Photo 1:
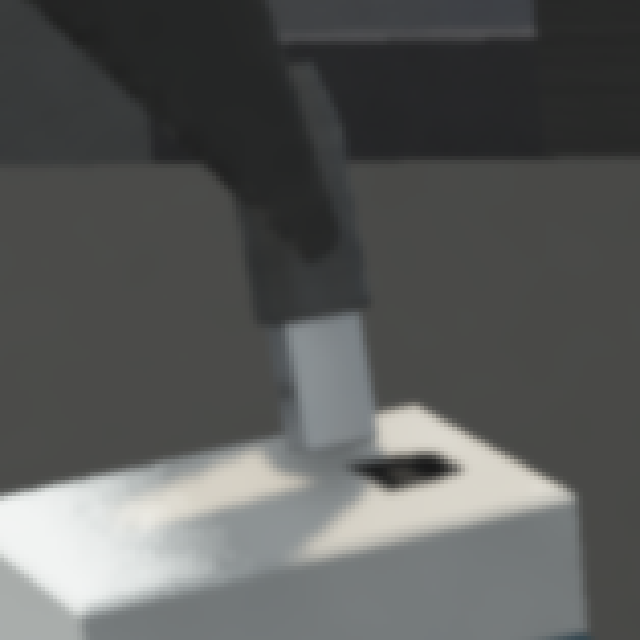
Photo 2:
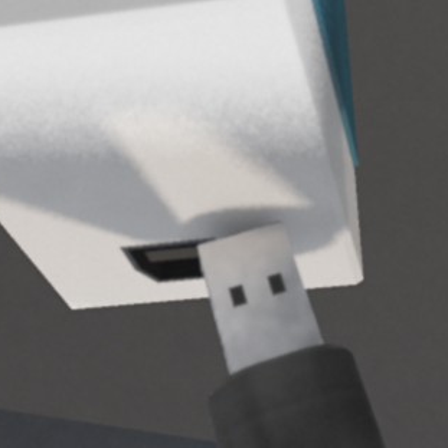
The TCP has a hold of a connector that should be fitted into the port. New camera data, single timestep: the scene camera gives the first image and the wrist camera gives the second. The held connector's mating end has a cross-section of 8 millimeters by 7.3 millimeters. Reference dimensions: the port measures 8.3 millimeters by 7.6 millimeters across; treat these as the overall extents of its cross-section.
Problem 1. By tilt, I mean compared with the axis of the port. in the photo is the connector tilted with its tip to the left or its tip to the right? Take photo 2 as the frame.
left

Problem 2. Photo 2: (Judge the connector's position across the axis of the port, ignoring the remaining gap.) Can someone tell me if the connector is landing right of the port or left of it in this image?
It's landing right of it.

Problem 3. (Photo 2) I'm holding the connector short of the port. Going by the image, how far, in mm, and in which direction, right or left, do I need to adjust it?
6.0 mm, left

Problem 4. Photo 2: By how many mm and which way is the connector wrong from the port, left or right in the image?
6.0 mm right

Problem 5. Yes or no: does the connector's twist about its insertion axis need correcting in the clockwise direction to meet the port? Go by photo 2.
No

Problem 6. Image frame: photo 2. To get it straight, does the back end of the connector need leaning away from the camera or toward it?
Away from the camera

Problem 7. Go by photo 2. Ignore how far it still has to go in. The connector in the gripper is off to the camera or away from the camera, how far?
To the camera, 5.6 mm.

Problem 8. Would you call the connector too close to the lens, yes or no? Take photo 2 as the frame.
Yes

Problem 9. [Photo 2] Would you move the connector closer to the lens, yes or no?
No
